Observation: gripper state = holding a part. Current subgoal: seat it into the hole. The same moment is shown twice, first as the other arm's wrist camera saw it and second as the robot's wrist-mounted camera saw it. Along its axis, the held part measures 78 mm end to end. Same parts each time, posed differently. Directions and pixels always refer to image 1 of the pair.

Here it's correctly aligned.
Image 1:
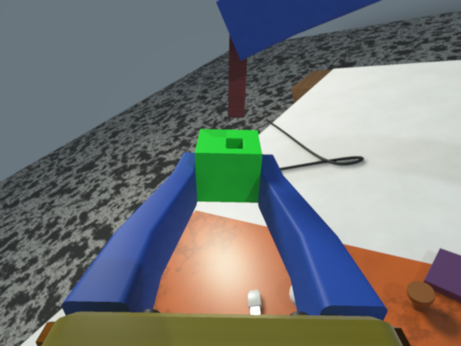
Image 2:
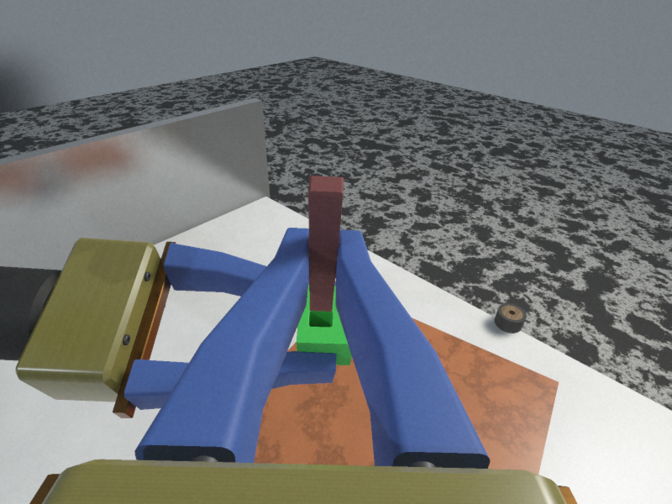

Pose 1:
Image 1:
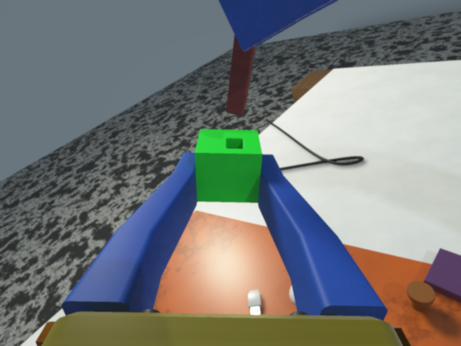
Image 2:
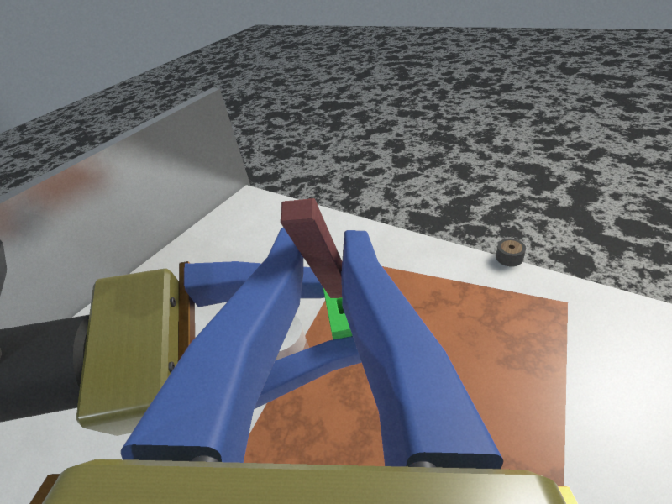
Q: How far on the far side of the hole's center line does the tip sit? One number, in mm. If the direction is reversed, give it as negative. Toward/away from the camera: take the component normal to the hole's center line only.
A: -3.1

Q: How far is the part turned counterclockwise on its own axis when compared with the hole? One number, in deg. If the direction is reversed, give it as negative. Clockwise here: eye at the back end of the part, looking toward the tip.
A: -12
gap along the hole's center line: 18.5 mm

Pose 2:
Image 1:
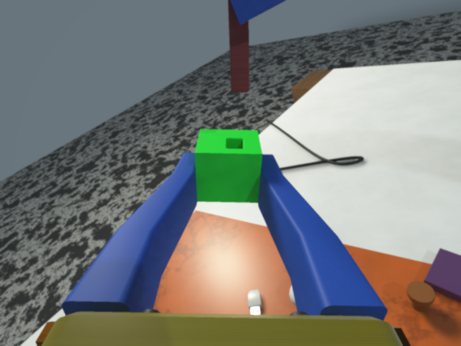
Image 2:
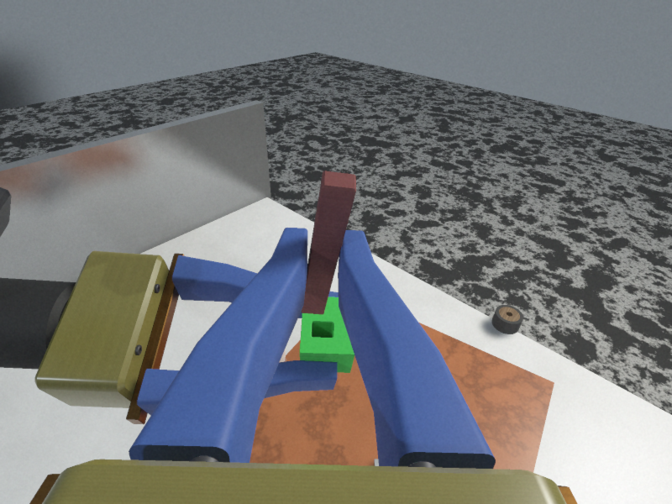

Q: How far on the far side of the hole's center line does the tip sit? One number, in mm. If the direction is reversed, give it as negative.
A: -5.0

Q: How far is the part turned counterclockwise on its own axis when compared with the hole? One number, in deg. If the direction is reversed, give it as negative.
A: 0

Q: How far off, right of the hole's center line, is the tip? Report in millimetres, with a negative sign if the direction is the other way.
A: 1.4
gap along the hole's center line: 27.8 mm

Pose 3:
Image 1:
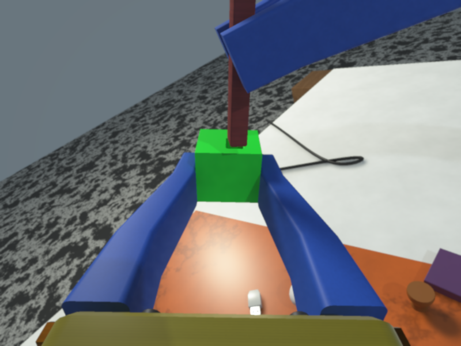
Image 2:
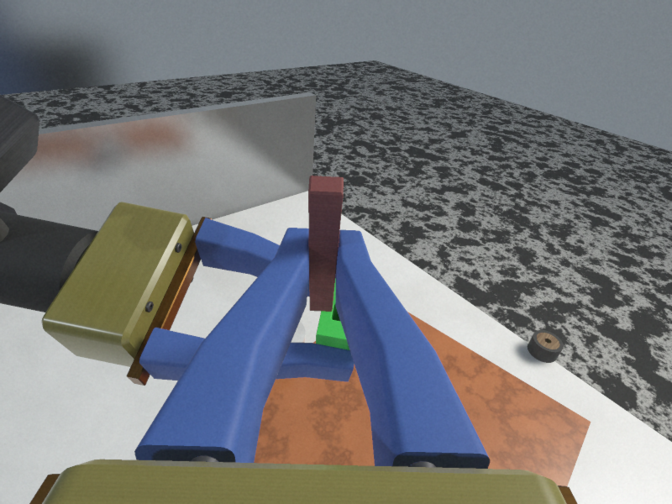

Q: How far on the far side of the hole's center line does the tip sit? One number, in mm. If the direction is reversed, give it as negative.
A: -11.0

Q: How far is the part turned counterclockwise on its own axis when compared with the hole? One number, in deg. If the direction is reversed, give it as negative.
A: 9

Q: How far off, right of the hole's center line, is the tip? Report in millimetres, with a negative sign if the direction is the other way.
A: 0.9
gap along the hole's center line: 6.0 mm

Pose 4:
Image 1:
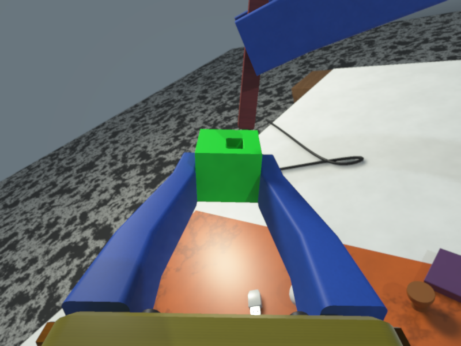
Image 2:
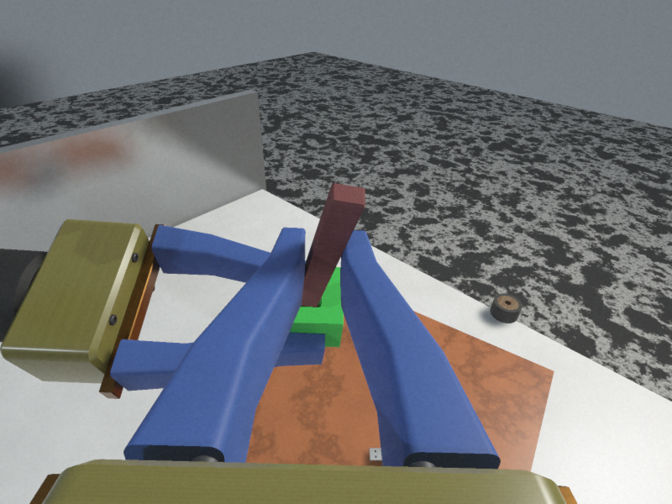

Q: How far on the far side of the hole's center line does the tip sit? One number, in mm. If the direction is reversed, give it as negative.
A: -0.8

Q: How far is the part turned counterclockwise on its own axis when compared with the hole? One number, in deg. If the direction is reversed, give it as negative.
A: 0

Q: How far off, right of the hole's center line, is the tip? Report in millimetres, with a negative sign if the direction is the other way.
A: 4.9
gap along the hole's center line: 9.1 mm
